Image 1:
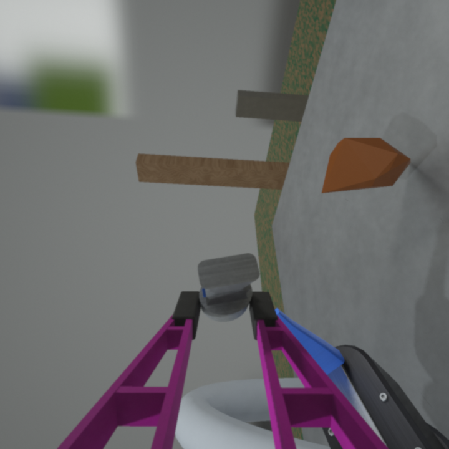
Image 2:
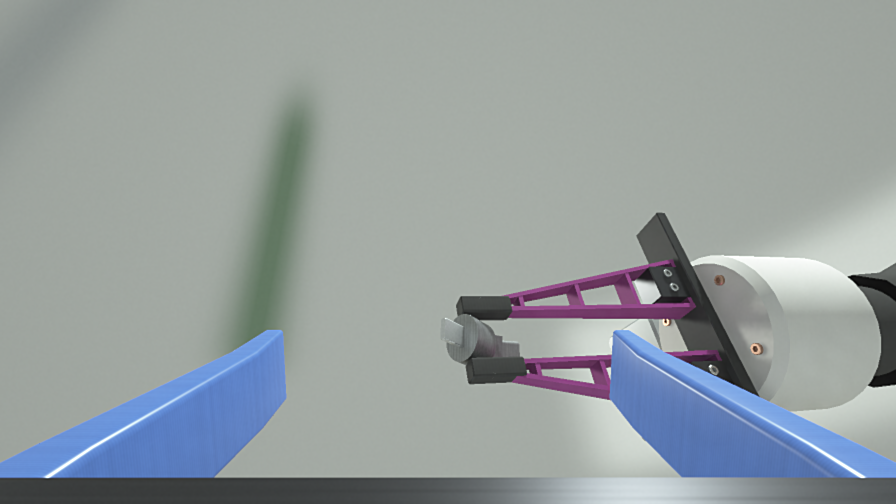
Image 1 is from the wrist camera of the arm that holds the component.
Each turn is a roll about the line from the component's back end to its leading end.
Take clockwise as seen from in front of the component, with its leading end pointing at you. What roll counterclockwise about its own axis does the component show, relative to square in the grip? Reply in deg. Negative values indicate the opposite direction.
-11

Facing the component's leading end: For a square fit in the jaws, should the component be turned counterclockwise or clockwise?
counterclockwise
